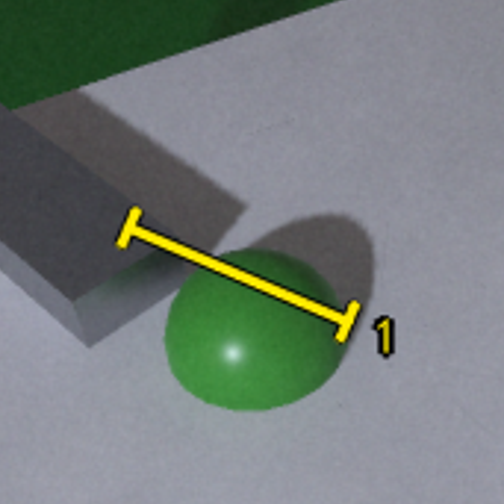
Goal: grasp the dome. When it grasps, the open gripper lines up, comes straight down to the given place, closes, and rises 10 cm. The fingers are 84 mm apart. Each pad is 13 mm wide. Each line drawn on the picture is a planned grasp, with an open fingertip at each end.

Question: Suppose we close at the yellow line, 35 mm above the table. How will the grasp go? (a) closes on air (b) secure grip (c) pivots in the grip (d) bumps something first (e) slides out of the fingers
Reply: a
